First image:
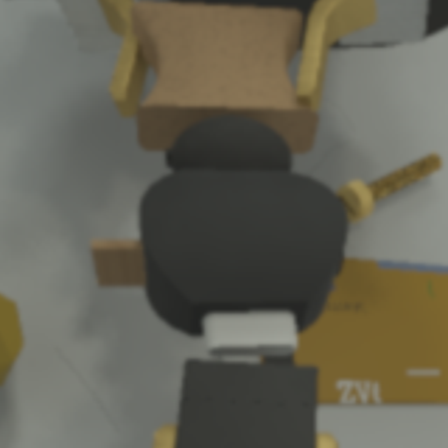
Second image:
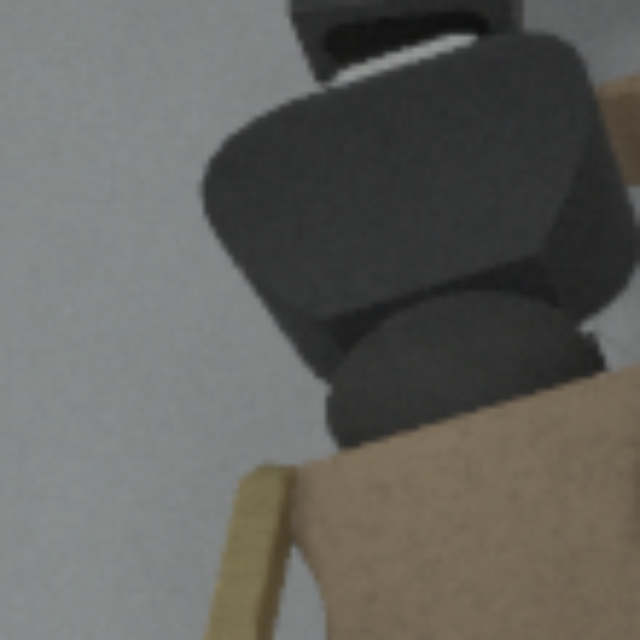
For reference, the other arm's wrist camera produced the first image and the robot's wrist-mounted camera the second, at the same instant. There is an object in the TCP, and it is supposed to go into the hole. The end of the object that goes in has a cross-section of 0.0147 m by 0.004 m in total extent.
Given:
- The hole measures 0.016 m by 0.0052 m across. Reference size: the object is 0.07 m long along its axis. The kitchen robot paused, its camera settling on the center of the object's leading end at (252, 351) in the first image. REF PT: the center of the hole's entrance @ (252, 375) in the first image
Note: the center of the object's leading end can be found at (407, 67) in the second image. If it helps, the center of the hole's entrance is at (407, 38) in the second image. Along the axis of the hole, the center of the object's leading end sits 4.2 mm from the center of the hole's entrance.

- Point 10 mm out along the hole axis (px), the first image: (256, 320)

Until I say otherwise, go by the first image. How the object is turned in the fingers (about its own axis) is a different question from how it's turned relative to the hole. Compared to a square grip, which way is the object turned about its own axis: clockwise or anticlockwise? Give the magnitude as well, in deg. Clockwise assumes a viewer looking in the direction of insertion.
Anticlockwise, 17 degrees
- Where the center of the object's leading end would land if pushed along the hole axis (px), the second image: (409, 36)

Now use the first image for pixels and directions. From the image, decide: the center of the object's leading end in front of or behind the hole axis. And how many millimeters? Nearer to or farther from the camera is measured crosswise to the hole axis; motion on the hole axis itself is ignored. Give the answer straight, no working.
In front, 0.2 mm
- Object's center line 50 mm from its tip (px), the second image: (480, 510)

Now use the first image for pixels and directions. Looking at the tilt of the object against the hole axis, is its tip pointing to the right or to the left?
Right

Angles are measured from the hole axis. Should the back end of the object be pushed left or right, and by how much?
Right, 9°
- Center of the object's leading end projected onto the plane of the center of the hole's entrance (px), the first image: (250, 374)
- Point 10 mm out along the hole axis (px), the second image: (401, 113)
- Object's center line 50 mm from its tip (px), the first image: (226, 110)

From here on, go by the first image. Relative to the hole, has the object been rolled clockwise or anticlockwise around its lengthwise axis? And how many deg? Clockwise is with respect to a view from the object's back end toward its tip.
Anticlockwise, 6 degrees

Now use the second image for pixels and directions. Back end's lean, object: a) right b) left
a

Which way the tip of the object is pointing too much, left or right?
It points too much to the left.
